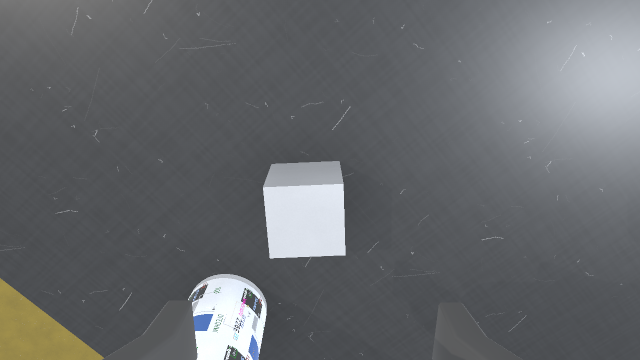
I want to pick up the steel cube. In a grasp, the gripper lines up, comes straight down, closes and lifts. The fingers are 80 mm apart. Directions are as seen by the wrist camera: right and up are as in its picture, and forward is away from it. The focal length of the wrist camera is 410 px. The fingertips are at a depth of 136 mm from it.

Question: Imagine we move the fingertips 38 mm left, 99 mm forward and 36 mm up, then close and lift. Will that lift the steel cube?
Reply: No.
